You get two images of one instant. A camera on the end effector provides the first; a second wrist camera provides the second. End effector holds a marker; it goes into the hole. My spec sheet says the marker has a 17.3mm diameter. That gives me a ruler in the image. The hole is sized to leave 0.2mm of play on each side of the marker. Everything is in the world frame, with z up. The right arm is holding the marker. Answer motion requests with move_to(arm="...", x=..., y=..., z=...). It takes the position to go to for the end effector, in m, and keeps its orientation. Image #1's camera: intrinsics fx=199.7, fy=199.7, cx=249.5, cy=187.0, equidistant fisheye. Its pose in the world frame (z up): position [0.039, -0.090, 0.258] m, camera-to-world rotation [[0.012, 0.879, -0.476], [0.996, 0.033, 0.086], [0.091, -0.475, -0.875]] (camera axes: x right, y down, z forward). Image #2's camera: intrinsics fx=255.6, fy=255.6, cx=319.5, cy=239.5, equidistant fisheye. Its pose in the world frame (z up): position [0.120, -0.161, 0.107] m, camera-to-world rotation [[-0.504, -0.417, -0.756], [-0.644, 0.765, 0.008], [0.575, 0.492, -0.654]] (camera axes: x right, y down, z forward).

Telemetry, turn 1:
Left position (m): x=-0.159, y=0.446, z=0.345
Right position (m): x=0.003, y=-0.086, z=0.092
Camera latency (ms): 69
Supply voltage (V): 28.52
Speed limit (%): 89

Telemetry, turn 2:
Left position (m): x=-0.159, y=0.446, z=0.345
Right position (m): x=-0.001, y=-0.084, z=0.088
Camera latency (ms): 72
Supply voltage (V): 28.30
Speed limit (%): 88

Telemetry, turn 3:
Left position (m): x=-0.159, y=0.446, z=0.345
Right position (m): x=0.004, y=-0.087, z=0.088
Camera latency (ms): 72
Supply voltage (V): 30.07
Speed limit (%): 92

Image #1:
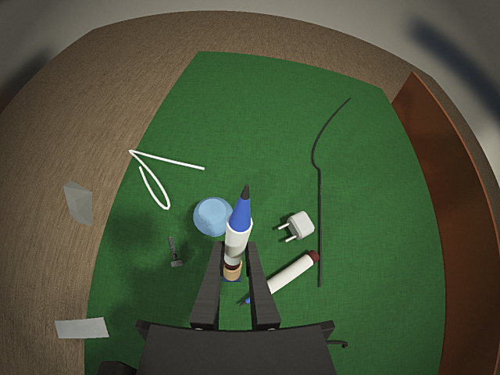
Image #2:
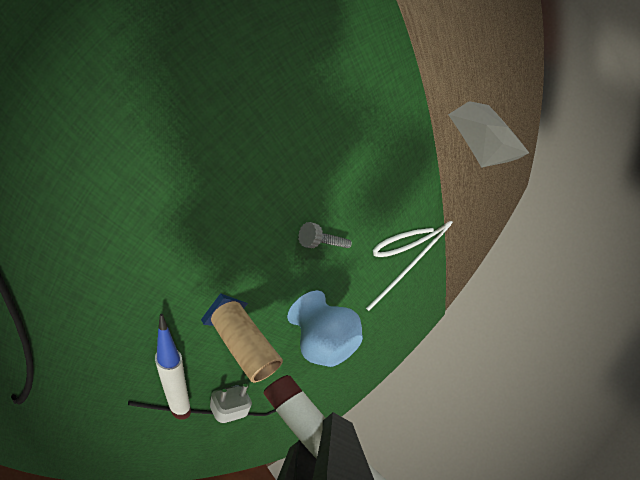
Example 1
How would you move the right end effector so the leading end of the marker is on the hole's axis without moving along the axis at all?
move_to(arm="right", x=0.003, y=-0.087, z=0.088)
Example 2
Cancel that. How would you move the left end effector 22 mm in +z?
move_to(arm="left", x=-0.159, y=0.446, z=0.367)
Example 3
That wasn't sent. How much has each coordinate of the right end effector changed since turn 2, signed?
x=0.005, y=-0.003, z=0.000
